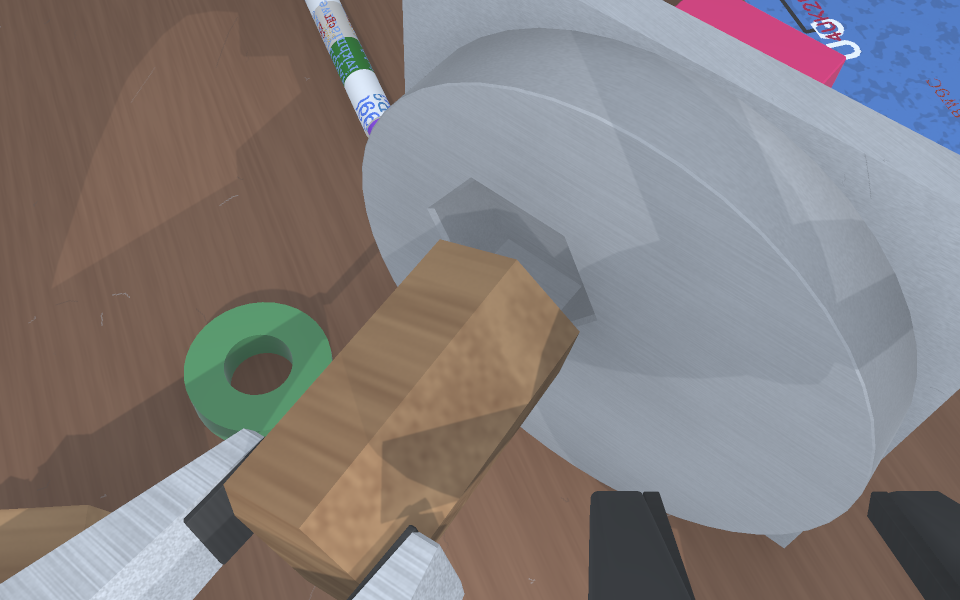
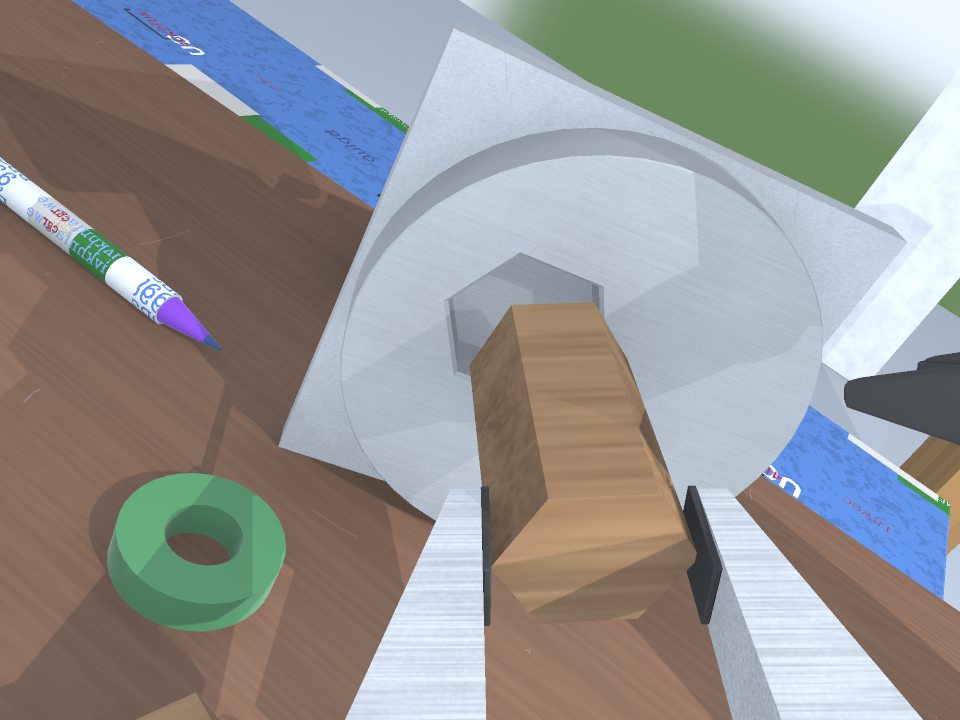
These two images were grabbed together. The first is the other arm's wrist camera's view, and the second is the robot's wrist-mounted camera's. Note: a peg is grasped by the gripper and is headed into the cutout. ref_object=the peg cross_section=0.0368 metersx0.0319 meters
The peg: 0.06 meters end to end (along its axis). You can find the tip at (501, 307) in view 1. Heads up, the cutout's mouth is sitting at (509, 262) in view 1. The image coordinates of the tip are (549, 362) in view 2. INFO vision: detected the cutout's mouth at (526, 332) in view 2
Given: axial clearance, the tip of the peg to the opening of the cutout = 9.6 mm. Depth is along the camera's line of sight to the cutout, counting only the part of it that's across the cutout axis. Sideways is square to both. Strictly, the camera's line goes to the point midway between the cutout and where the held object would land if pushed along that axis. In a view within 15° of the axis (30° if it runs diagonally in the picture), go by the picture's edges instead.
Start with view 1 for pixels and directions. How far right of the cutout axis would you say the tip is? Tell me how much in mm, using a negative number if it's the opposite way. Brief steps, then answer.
Tip at (501, 307), cutout at (509, 262)
Gap along the axis ≈ 9.6 mm
Pushed straight in, it lands at (530, 275)
Its miss has a component of 24.2 px right
Scale that way ≈ 4.96 px/mm
Offset = 24.2 / 4.96 = 4.9 mm
Answer: 4.9
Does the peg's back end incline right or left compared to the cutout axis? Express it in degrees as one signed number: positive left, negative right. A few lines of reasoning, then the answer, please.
Tip at (501, 307)
50 mm back along its center line: (340, 510)
If it were straight, that would be at (326, 500)
The difference has a component of 16.7 px right
At about 5.84 px/mm, that's 16.7 / 5.84 = 2.9 mm
Its back end leans asin(2.9 / 50) = 3° that way, so its tip points left
Answer: -3
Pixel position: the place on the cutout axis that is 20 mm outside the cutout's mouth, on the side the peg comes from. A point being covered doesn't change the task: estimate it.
(447, 328)
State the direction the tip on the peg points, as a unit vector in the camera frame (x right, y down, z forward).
[0.56, -0.69, 0.46]
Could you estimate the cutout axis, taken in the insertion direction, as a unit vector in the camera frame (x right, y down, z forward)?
[0.61, -0.66, 0.44]
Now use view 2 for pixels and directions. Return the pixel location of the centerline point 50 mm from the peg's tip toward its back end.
(586, 521)
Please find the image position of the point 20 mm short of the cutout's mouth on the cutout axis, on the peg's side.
(531, 381)
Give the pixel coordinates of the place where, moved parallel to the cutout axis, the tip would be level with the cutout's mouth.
(545, 339)
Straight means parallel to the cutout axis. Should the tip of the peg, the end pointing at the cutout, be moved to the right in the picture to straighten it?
Yes
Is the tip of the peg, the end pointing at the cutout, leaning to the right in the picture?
No
